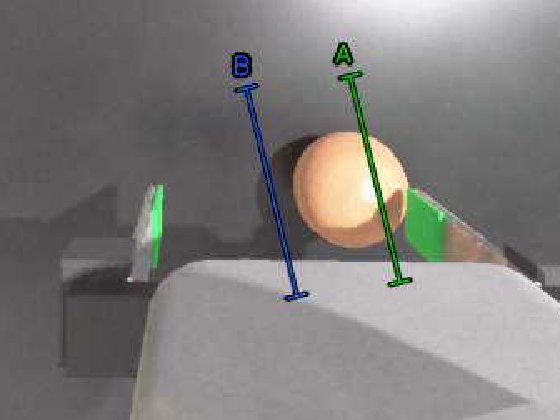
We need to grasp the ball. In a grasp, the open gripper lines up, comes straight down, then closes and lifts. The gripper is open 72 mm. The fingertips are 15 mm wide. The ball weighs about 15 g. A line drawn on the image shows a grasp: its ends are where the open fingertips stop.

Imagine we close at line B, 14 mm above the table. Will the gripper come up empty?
Yes.
